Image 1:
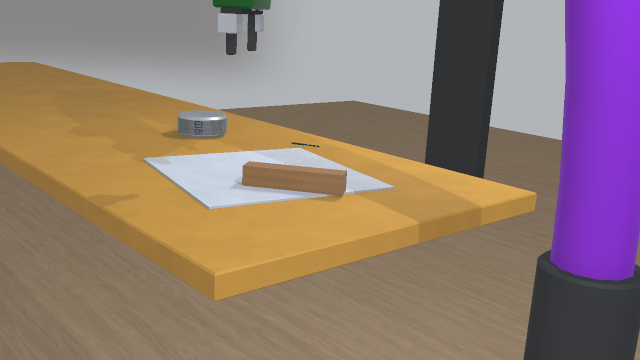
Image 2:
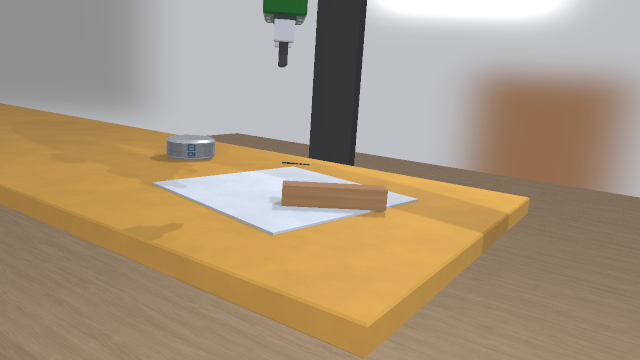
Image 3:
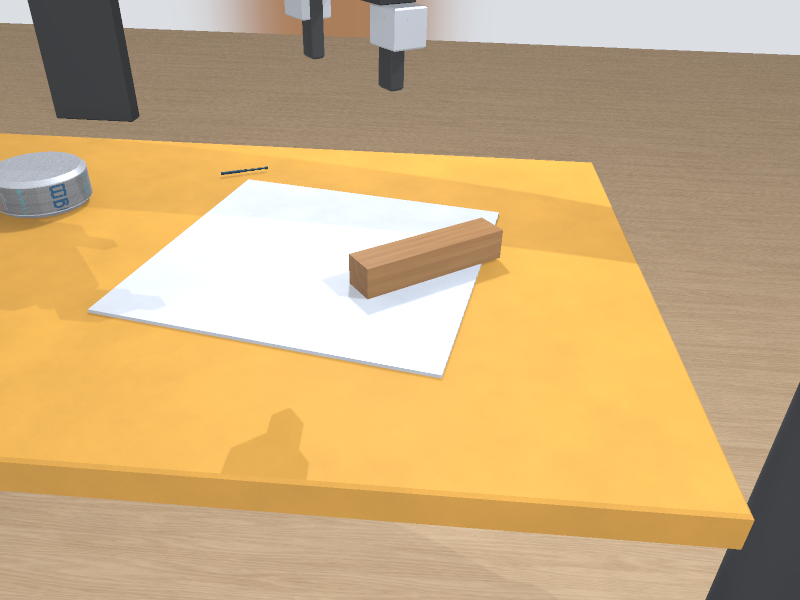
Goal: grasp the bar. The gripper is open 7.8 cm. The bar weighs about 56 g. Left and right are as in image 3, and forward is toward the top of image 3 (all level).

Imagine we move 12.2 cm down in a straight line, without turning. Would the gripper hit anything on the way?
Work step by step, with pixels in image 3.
Path of the gripper's tip: [349, 71] to [352, 245]
Height above the table: 16.6 cm to 4.4 cm
Nothing is in the way.
Answer: No
